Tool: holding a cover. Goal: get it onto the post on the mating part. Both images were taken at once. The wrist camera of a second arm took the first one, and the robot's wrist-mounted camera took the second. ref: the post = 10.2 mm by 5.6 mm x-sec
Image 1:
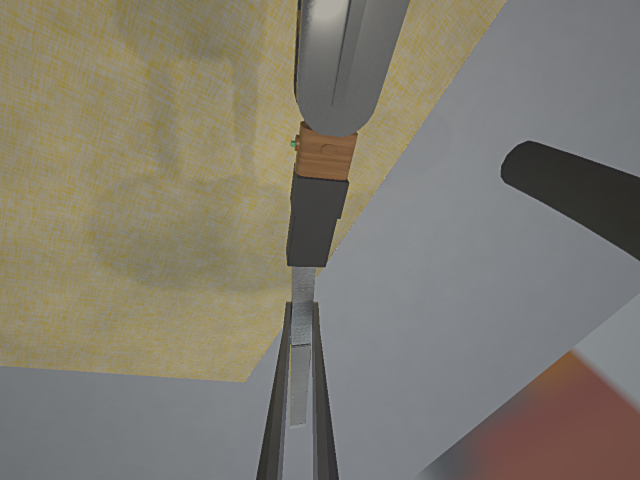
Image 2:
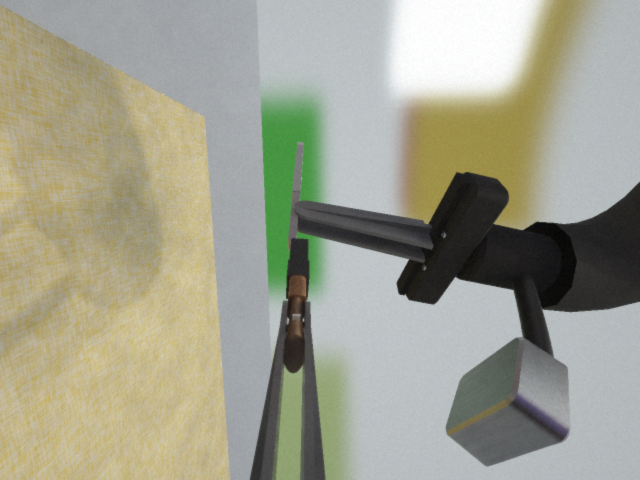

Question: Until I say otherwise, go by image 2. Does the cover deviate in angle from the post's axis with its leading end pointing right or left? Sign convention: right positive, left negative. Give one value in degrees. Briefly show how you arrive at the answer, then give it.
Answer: Leading end at (299, 248)
50 mm back along its center line: (296, 303)
If it were straight, that would be at (296, 310)
The difference has a component of 0.0 px right
At about 1.92 px/mm, that's 0.0 / 1.92 = 0.0 mm
Its back end leans asin(0.0 / 50) = 0° that way
Final answer: 0

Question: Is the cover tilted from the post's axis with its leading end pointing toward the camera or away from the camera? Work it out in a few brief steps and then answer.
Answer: If it were straight, the cover would be seen about 41° from end-on
It's seen about 35° from end-on
Its back end leans 41 - 35 = 6° toward the camera, so its leading end points away from the camera
Final answer: Away
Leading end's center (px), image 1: (305, 258)
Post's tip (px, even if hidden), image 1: (304, 255)
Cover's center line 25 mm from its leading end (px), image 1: (314, 206)
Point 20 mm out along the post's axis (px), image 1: (305, 216)
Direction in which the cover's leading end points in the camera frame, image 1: [-0.18, 0.80, 0.57]
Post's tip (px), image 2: (292, 245)
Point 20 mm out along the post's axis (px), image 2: (290, 266)
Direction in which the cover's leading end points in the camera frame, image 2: [-0.05, -0.53, 0.84]
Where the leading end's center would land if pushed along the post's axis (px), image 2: (299, 245)
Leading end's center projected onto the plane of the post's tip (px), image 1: (305, 262)

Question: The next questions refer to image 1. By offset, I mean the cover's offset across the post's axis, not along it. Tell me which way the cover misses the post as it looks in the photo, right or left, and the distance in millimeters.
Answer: Right, 0.7 millimeters

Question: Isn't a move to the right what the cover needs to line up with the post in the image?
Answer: No
